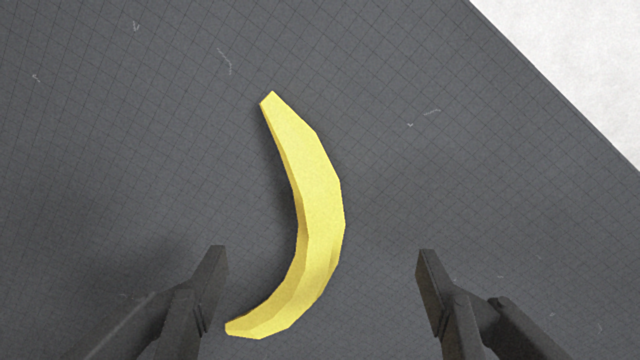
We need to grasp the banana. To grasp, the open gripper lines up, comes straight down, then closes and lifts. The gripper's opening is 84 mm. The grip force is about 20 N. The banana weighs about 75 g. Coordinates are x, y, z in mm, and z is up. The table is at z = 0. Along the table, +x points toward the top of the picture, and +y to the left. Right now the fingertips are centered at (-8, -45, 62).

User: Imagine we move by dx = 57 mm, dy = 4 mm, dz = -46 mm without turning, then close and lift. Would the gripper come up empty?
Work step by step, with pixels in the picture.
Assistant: Open fingertips: (227, 102) and (401, 105)
Their height above the table: 16 mm
Way in: clear.
Between the pads: nothing. They close 3 mm short of it.
Answer: Yes.
